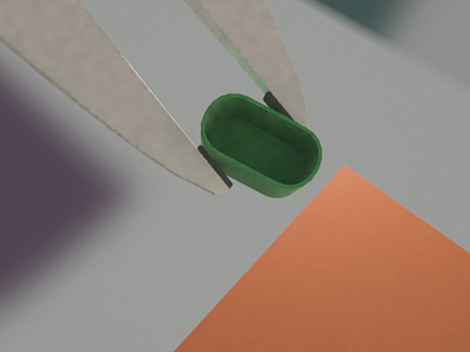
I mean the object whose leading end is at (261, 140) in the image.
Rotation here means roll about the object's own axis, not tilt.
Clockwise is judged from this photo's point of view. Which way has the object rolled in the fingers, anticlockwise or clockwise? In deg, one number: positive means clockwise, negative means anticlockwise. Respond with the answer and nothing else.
-23.1
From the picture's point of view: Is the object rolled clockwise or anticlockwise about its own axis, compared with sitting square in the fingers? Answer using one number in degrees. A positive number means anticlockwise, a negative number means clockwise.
23.1
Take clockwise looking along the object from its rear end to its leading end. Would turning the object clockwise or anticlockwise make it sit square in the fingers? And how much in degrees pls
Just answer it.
Anticlockwise, 23.1 deg
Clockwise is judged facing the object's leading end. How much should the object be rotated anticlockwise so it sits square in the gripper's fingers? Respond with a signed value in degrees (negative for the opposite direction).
-23.1
